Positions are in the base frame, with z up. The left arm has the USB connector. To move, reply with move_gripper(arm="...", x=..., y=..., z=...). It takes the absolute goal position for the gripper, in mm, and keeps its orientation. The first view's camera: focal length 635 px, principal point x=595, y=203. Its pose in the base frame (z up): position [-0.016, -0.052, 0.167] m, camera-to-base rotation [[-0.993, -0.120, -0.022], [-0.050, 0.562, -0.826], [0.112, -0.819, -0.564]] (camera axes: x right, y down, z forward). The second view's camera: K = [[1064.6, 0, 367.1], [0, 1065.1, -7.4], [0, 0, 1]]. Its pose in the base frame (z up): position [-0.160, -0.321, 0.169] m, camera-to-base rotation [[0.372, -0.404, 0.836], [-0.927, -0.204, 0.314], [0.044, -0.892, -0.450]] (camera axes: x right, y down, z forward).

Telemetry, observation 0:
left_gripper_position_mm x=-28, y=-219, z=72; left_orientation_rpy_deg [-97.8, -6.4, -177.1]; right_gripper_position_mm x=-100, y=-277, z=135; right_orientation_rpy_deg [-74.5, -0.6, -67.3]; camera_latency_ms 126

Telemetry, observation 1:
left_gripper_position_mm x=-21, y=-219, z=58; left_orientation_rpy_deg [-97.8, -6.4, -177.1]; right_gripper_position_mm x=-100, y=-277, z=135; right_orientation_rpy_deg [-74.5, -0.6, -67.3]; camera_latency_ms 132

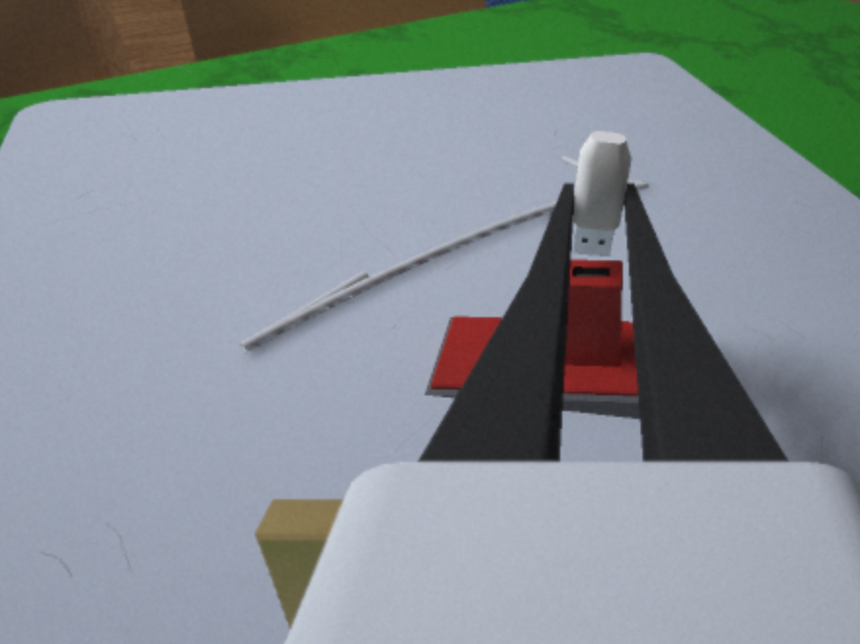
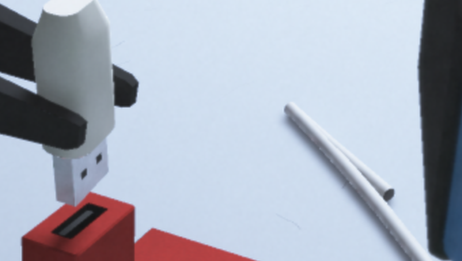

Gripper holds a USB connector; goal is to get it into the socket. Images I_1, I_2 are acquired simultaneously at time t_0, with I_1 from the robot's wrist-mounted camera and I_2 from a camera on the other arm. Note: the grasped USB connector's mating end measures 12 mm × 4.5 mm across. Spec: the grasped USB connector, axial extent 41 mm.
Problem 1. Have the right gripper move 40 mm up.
move_gripper(arm="right", x=-100, y=-277, z=175)
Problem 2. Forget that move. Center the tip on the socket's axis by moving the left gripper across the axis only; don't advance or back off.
move_gripper(arm="left", x=-21, y=-218, z=58)
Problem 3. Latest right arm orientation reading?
[-74.5, -0.6, -67.3]
